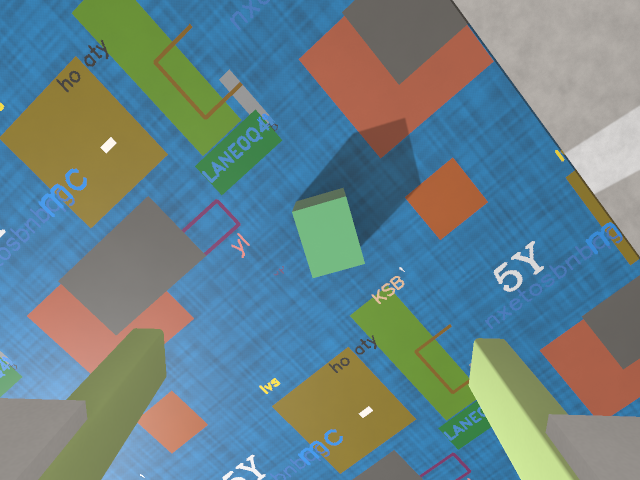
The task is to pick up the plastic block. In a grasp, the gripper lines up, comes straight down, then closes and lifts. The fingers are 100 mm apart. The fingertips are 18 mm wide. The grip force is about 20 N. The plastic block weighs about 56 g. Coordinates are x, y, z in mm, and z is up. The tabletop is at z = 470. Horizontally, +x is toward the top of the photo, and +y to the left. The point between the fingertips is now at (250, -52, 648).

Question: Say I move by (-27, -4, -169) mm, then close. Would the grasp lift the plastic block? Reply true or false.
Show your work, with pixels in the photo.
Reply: Open fingertips: (257, 270) and (397, 274)
Their height above the table: 8 mm
Way in: clear.
The fingers overlap it by 32 mm from their tips.
They meet a corner or a slope.
That's too steep for friction to hold.
Answer: false
